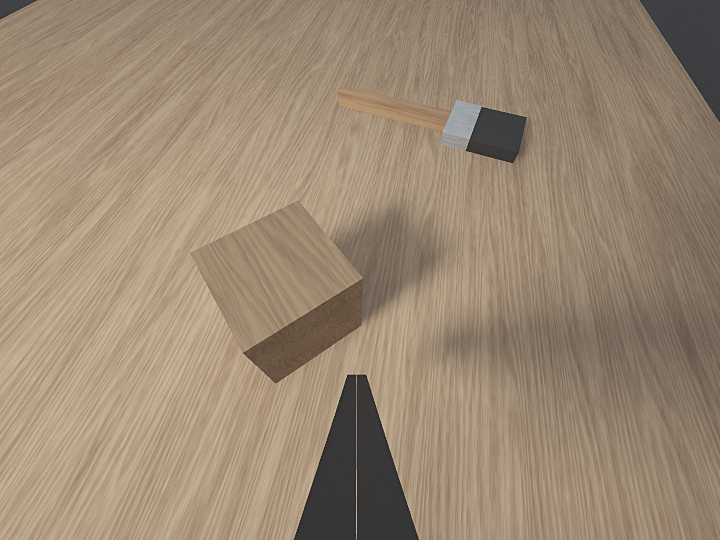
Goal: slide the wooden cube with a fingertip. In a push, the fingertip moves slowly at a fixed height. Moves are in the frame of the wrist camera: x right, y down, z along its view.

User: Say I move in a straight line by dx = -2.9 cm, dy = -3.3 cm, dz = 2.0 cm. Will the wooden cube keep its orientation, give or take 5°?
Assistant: Yes
